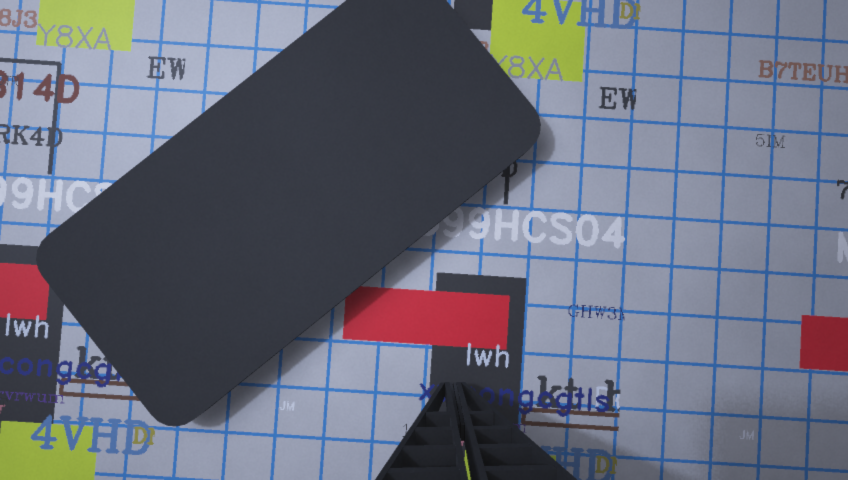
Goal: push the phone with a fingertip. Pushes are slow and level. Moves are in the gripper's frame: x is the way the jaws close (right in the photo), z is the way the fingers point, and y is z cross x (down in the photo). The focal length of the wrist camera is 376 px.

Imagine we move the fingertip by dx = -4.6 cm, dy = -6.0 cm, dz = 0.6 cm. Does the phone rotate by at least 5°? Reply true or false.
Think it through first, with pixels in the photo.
The push goes from (452, 389) to (317, 216).
In the photo, it goes mostly up.
The center of mass is at (295, 193).
The push's line passes through the center of mass.
Pushing up, through the center of mass, slides it with almost no turn.
Answer: false
